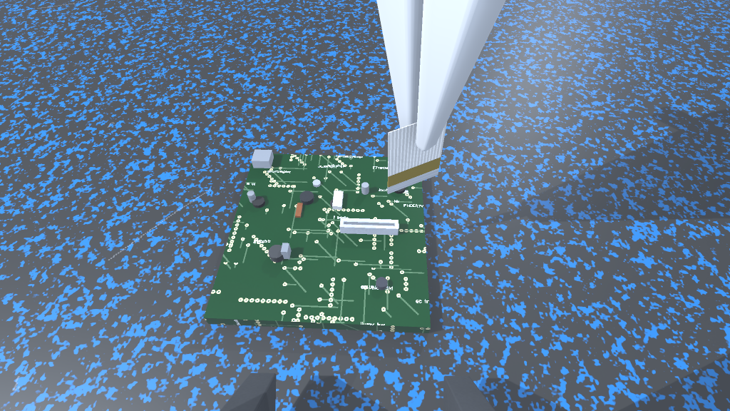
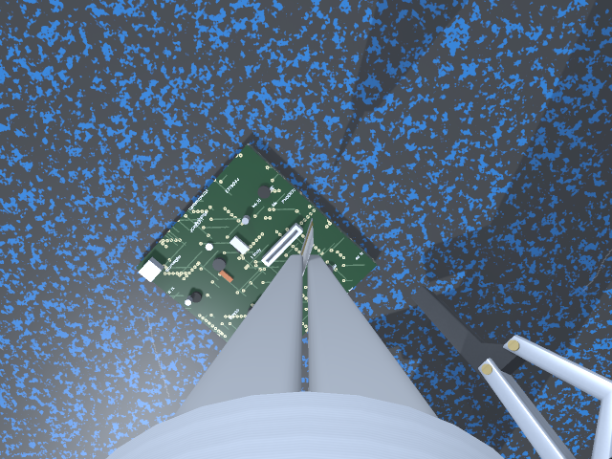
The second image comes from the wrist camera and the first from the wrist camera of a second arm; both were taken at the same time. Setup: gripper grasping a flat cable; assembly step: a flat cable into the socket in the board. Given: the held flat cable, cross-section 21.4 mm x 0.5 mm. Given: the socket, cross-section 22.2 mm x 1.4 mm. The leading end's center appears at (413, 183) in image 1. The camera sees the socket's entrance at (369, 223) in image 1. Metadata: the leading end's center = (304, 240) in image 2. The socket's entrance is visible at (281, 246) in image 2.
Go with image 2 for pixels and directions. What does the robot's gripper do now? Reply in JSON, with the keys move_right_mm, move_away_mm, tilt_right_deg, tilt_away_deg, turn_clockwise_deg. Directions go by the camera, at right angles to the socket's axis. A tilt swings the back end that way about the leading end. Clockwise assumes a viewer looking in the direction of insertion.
{"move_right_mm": -10.4, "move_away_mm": 12.9, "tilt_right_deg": -1, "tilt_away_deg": -3, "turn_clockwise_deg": 26}
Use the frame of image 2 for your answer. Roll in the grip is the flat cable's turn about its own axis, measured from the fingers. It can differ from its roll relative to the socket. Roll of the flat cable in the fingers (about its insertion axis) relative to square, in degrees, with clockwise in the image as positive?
17°
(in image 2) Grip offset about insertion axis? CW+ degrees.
+17°
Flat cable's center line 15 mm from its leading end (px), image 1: (415, 156)
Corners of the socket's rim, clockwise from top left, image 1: (344, 221), (394, 222), (394, 225), (343, 223)
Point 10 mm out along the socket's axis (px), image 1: (369, 209)
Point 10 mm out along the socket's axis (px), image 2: (280, 252)
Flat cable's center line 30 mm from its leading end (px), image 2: (304, 268)
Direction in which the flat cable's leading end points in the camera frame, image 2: [0.00, -0.33, 0.94]
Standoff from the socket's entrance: 27.6 mm
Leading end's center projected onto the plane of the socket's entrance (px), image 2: (305, 223)
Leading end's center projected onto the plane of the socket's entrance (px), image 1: (407, 225)
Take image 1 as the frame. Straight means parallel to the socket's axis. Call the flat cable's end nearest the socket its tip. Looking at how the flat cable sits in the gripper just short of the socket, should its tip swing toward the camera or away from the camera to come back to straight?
Its tip should swing 2° toward the camera.
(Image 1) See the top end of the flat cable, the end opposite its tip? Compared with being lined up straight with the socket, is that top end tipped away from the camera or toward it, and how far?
Toward the camera, 2 degrees.
